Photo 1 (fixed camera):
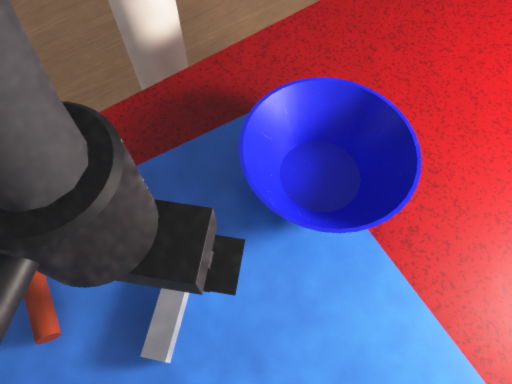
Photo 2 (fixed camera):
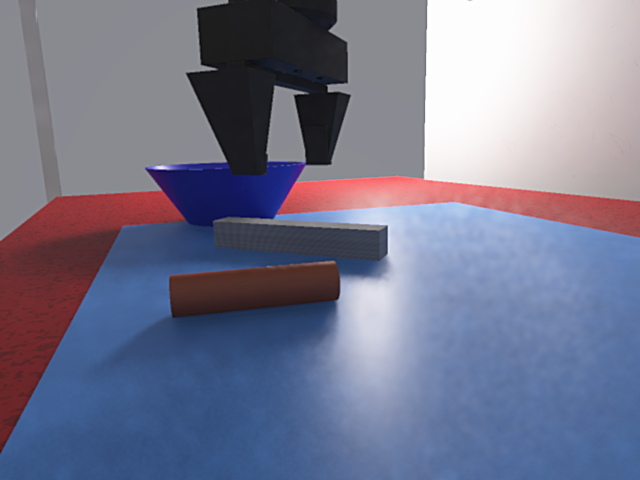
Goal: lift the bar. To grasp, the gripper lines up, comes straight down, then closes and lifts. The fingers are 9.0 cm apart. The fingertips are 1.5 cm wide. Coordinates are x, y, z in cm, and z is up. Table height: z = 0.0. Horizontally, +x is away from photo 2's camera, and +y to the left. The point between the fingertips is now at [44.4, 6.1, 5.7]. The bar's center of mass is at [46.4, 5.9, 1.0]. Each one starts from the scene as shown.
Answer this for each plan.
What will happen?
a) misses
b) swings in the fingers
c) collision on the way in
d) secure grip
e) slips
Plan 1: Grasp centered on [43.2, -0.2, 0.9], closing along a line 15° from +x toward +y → e
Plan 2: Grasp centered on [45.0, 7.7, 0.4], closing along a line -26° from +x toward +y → d
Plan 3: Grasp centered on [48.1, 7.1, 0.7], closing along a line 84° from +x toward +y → c
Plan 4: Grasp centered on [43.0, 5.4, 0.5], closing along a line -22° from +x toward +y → d
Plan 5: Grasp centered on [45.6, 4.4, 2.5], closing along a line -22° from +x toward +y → a
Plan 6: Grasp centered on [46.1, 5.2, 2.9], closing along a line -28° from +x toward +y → a
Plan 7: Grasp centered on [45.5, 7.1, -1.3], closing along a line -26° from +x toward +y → c
